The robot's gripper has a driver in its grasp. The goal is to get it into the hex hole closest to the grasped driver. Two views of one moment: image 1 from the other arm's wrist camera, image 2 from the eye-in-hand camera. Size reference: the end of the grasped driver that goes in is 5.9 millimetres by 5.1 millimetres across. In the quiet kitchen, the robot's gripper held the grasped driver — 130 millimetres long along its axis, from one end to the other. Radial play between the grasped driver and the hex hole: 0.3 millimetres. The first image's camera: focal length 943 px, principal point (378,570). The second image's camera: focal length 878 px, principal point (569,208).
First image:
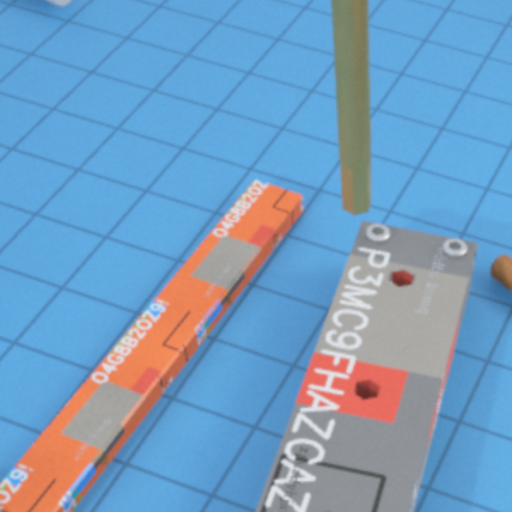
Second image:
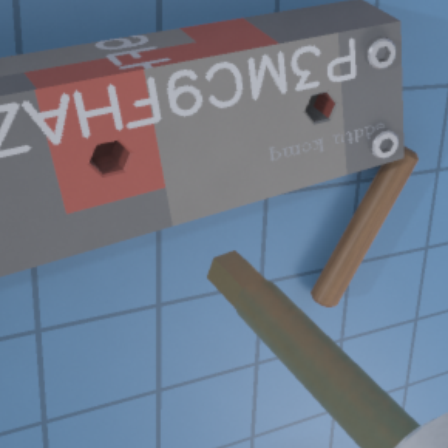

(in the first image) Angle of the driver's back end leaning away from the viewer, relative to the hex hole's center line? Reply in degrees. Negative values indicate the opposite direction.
+1
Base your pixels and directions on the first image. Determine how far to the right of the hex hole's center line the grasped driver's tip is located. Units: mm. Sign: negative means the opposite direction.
-4.0
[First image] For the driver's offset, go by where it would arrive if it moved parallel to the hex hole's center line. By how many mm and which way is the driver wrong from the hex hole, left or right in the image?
4.0 mm left
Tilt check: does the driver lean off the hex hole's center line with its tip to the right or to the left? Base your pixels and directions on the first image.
right
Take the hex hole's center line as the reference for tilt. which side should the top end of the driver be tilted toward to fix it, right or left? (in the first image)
right
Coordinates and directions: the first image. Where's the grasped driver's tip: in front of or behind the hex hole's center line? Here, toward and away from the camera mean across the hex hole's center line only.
behind
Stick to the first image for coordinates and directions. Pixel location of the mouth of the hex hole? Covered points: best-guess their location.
(366,388)
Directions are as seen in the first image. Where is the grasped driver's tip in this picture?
(357,207)
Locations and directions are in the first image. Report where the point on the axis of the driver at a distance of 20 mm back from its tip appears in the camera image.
(353,107)
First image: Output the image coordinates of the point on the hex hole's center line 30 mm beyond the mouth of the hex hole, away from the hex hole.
(372,288)
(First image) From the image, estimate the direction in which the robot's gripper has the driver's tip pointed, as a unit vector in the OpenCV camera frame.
[0.01, 0.54, 0.84]
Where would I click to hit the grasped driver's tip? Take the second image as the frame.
(226,268)
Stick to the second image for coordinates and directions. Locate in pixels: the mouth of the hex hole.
(110,158)
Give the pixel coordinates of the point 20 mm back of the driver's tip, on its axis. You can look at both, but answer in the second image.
(292,336)
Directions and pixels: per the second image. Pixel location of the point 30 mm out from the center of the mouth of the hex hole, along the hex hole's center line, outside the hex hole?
(175,236)
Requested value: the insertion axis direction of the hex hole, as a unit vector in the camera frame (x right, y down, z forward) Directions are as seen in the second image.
[-0.65, -0.43, 0.62]
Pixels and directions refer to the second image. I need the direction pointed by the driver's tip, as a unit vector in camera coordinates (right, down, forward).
[-0.66, -0.37, 0.65]
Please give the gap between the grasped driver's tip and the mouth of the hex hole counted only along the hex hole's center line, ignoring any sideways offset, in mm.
48.3
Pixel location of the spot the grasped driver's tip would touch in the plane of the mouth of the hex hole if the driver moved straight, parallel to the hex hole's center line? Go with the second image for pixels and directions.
(111,135)
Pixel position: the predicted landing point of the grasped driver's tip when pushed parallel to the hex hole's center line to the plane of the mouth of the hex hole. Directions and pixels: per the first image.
(350,382)
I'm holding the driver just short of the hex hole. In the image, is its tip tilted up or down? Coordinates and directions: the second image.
Down
